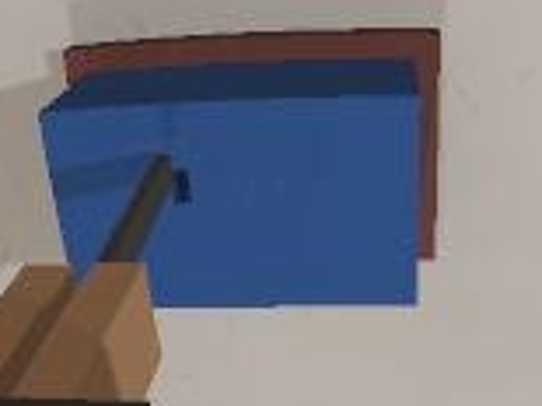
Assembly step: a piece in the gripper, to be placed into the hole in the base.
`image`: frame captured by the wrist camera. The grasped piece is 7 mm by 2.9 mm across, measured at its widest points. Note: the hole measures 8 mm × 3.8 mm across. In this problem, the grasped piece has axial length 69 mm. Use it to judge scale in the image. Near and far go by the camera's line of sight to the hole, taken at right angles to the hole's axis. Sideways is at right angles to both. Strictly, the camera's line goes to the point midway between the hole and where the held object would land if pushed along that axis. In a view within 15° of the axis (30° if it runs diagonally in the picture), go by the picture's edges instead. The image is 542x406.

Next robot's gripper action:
Tilt the piece's tail end 2° left, pivoting on its tip. Move the piece 5 mm right and 4 mm away from the camera. Then guide it straight in.
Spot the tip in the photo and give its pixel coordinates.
[165, 169]
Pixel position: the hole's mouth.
[179, 186]
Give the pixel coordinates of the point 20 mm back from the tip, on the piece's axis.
[144, 207]
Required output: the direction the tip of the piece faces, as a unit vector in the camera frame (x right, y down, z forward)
[-0.06, -0.54, 0.84]
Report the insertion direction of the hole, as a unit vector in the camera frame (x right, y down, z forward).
[-0.01, -0.54, 0.84]
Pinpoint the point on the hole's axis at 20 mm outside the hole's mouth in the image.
[157, 226]
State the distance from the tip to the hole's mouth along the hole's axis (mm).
4 mm
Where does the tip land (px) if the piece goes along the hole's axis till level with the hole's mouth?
[169, 163]
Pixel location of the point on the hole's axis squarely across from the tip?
[176, 193]
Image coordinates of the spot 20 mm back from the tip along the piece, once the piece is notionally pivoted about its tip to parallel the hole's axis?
[140, 208]
